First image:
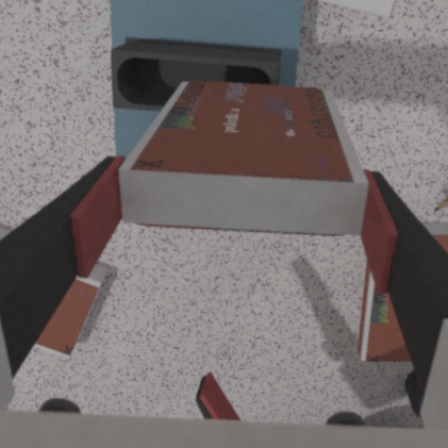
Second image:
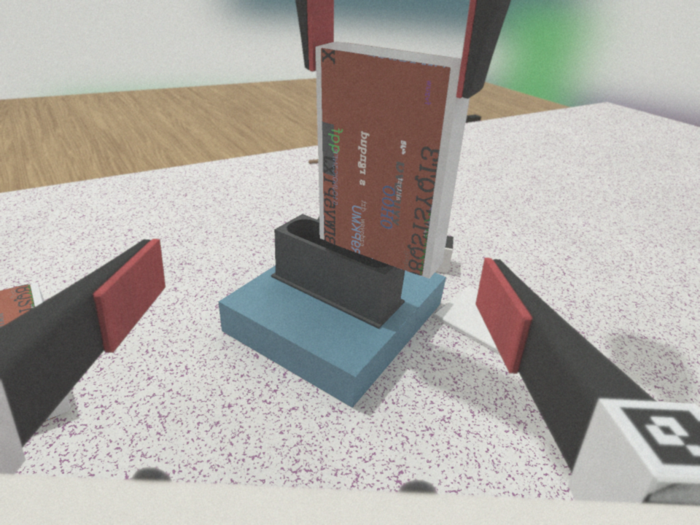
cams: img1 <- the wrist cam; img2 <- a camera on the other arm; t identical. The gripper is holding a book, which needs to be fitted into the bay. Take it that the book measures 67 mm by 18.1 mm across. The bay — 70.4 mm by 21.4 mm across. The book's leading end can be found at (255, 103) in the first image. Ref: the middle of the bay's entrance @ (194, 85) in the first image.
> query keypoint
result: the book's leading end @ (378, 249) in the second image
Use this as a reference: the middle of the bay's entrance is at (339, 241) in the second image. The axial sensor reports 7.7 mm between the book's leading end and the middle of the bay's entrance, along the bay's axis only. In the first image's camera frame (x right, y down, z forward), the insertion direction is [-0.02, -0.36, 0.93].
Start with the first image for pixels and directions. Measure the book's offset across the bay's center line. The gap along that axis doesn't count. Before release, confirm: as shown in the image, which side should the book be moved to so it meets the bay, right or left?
Left
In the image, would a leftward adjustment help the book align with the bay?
Yes
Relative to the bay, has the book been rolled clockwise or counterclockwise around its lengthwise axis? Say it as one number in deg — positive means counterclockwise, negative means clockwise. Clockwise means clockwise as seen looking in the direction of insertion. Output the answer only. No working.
1
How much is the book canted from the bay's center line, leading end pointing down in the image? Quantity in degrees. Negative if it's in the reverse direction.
-3
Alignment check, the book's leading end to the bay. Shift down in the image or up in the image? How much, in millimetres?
Up, 6.7 mm
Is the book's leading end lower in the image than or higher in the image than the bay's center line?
Lower
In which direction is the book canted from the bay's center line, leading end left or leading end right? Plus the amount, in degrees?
Right, 1°
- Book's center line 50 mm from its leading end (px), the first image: (249, 142)
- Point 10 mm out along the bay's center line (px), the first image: (191, 90)
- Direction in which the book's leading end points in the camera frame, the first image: [0.00, -0.41, 0.91]
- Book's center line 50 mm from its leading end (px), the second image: (383, 161)
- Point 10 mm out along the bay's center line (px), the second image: (340, 226)
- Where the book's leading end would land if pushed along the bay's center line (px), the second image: (376, 261)
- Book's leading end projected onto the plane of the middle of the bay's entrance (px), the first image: (255, 100)
